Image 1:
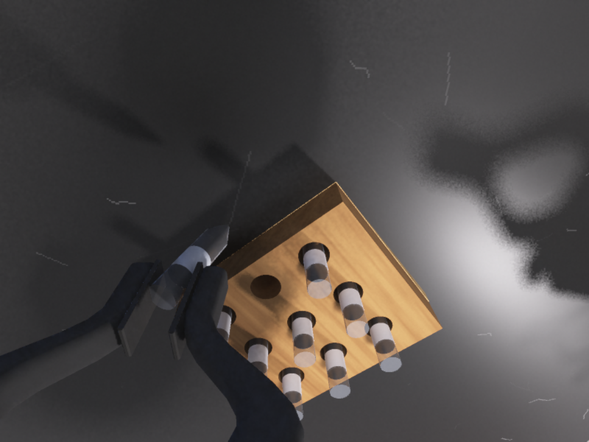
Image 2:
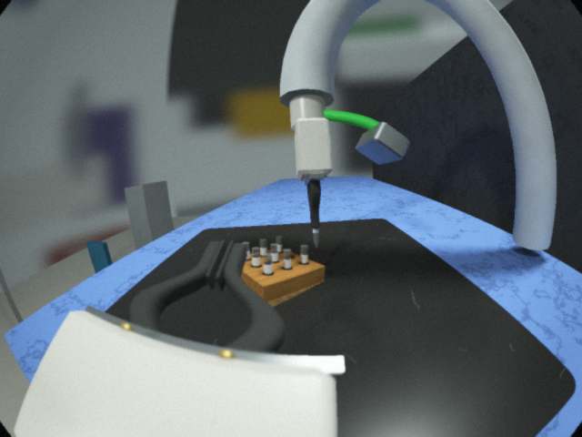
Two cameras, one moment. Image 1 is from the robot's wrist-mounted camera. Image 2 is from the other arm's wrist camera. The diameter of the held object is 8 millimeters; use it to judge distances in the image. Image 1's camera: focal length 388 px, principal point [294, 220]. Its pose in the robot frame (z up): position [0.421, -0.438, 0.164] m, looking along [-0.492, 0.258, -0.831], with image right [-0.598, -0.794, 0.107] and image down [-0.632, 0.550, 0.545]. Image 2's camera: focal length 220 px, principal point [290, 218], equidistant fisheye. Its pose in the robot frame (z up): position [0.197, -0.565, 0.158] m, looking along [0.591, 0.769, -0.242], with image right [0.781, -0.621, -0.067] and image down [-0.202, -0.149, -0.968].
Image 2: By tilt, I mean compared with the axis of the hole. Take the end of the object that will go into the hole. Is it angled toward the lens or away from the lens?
Toward the lens
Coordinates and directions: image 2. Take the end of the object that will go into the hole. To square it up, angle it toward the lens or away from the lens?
Away from the lens
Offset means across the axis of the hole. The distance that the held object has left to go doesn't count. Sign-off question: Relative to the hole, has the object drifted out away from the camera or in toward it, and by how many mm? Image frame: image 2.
Out away from the camera, 14.2 mm
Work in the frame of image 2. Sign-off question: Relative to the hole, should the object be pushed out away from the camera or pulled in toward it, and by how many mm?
In toward the camera, 14.2 mm
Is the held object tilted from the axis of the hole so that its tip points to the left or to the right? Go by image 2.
Right
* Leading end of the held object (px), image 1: [226, 226]
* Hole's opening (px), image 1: [265, 287]
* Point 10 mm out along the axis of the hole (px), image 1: [265, 304]
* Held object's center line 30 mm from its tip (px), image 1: [173, 284]
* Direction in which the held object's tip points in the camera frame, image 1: [0.32, -0.49, 0.81]
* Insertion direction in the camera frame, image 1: [-0.05, -0.48, 0.88]
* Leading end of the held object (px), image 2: [316, 247]
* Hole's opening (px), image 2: [290, 257]
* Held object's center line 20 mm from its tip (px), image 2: [316, 231]
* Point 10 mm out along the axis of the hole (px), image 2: [290, 249]
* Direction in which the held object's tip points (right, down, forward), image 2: [0.03, 0.98, -0.19]
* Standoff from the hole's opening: 8.3 mm
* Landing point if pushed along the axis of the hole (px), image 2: [316, 253]
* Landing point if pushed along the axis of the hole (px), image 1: [229, 215]
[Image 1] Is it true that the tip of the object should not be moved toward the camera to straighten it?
Yes
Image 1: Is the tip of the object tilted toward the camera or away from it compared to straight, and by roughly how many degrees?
Toward the camera, 6°
